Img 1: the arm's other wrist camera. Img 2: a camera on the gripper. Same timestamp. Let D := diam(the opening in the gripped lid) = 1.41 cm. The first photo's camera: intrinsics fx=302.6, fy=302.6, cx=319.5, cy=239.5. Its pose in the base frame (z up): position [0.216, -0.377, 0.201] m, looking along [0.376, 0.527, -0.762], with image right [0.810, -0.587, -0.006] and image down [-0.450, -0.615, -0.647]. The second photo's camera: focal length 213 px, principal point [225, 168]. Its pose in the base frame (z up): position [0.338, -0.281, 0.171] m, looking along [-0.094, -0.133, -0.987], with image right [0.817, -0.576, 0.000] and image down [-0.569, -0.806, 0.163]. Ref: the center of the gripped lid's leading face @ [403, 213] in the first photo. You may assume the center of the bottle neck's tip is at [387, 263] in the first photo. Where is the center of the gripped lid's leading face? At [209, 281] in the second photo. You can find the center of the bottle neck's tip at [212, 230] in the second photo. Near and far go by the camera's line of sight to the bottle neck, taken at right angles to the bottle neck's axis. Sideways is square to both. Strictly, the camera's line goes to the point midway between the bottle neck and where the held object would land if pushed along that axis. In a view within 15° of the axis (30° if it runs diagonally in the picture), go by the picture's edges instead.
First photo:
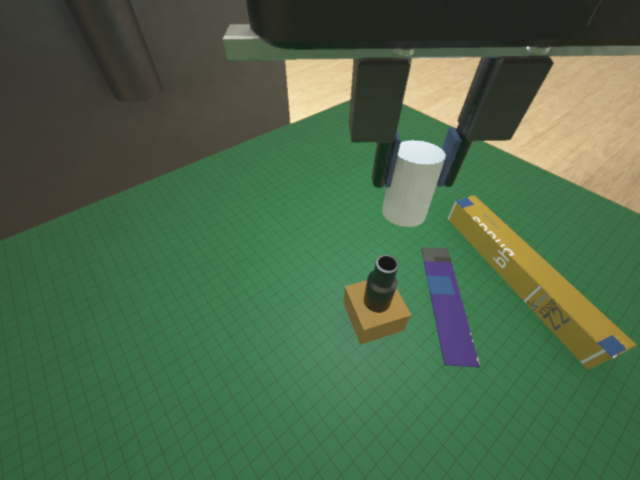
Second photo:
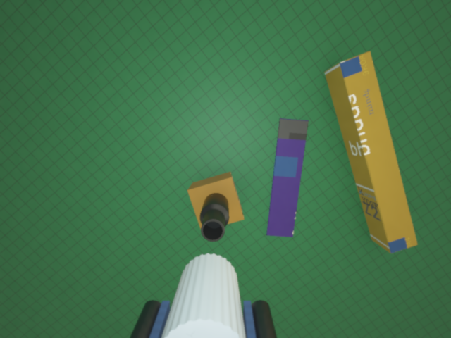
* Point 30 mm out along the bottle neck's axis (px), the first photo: [397, 226]
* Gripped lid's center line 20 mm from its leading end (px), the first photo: [413, 174]
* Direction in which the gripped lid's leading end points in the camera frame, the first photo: [-0.02, 0.73, 0.68]
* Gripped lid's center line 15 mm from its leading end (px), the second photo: [206, 312]
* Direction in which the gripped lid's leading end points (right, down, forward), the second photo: [-0.03, -0.05, 1.00]
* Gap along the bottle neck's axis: 39.0 mm
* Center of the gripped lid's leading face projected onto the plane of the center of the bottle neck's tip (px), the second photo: [214, 230]
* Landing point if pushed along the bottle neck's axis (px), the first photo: [389, 263]
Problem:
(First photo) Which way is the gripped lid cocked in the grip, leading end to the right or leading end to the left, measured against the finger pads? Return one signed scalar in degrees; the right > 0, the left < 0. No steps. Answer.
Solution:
-2
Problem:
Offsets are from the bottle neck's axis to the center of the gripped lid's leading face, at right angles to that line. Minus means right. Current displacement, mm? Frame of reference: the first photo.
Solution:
-1.0 mm
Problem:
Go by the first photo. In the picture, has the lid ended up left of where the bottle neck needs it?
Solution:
No
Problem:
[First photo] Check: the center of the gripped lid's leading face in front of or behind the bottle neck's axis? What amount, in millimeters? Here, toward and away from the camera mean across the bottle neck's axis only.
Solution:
0.4 mm behind
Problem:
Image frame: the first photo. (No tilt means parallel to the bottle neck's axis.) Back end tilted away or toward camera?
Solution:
away
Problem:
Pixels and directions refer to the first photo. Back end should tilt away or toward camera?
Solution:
toward
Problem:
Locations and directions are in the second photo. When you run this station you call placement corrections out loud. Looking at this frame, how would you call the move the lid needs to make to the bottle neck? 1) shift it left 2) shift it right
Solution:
1
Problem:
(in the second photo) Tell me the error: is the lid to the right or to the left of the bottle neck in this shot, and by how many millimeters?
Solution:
To the right, 1.0 millimeters
